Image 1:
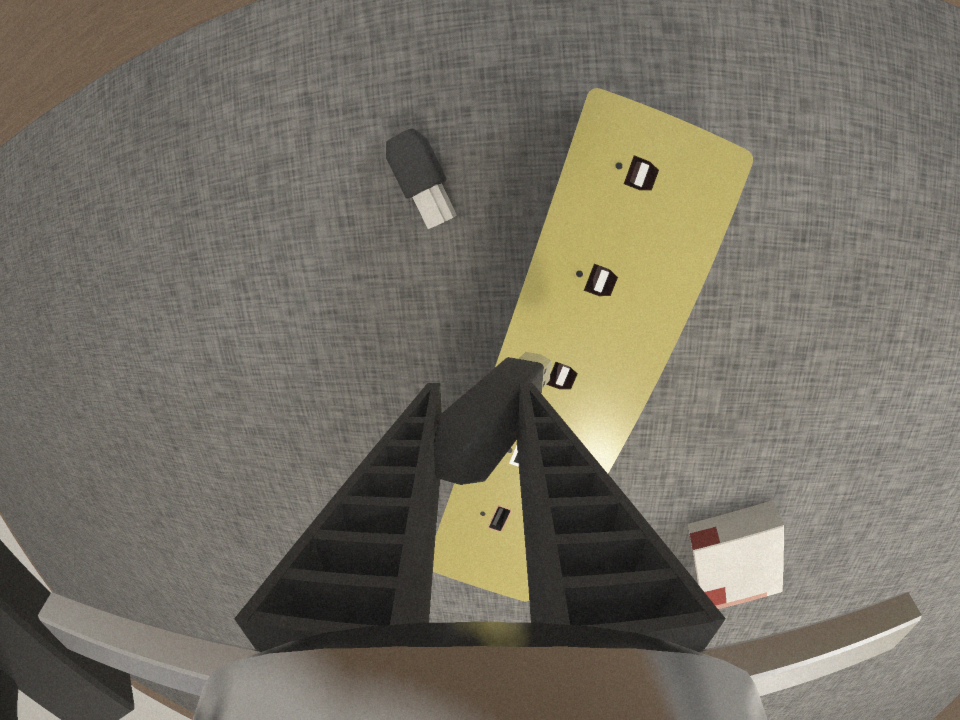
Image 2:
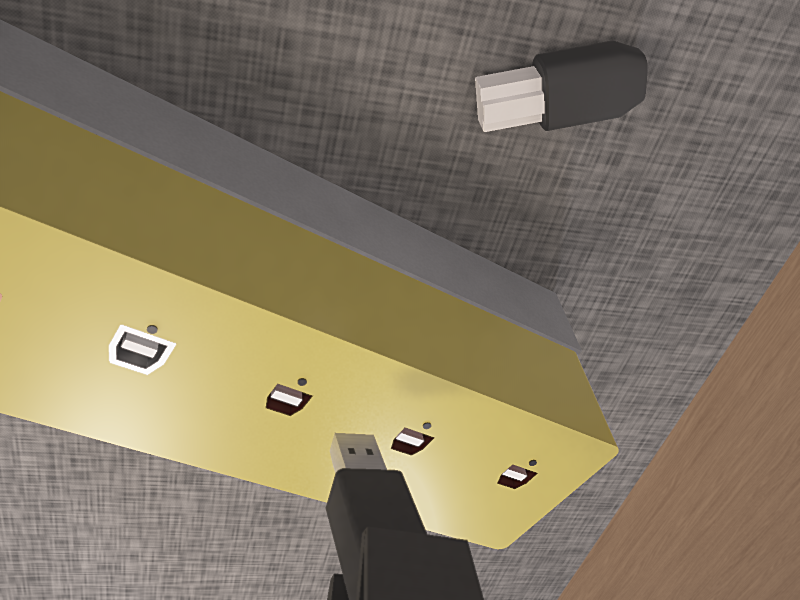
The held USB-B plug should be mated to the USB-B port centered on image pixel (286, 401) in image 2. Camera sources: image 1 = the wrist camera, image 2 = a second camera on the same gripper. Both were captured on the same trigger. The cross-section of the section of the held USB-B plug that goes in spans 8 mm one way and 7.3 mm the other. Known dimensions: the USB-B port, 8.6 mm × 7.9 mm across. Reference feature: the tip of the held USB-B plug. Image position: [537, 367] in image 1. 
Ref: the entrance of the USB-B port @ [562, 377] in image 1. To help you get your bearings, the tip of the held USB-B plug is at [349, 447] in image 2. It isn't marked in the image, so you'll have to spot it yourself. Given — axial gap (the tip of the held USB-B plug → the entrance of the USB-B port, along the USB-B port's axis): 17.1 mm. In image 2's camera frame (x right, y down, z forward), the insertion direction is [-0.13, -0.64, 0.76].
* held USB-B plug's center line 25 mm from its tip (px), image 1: [504, 403]
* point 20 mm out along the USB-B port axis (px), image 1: [559, 410]
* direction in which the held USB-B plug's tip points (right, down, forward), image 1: [0.40, -0.31, 0.86]
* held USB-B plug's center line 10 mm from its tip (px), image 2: [361, 481]
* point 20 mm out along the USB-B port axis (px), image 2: [288, 477]
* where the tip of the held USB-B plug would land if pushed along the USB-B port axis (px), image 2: [343, 384]
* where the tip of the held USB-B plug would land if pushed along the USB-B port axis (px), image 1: [542, 343]

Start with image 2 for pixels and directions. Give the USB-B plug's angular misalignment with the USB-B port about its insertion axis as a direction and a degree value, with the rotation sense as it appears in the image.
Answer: anticlockwise 16 deg

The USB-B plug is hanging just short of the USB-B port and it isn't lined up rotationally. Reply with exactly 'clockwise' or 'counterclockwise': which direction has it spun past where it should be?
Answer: counterclockwise

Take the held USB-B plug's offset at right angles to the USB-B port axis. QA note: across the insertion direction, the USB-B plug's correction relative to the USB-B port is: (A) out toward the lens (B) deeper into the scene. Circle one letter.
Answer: B

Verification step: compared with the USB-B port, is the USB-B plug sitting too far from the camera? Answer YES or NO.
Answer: NO

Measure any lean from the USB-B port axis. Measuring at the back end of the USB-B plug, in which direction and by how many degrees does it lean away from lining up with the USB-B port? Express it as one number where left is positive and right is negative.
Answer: -8°

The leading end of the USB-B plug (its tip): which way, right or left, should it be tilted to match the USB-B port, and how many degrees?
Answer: Right, 8°

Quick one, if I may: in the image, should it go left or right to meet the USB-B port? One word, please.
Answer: left

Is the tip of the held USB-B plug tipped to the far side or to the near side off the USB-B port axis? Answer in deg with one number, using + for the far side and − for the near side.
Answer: 11

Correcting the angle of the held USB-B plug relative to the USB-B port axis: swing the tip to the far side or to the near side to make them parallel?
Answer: near side
